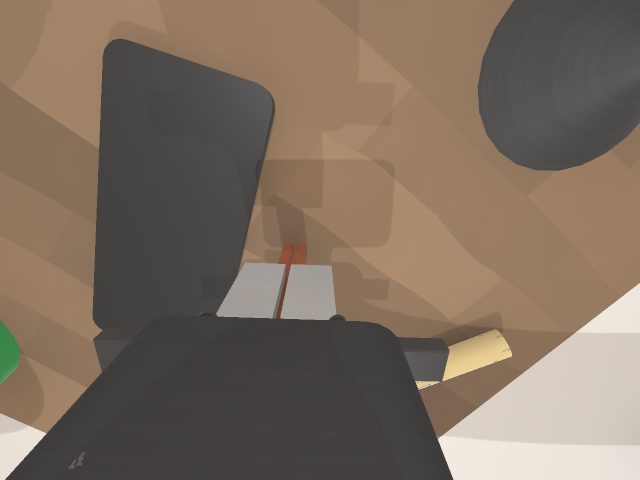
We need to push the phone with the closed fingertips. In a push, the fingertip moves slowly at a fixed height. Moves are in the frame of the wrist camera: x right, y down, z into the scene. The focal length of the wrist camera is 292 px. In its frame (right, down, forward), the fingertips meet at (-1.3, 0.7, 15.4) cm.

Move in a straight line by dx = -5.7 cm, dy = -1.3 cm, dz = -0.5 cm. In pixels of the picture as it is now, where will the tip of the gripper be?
(183, 227)

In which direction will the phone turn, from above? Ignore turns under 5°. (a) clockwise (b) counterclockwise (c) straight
c
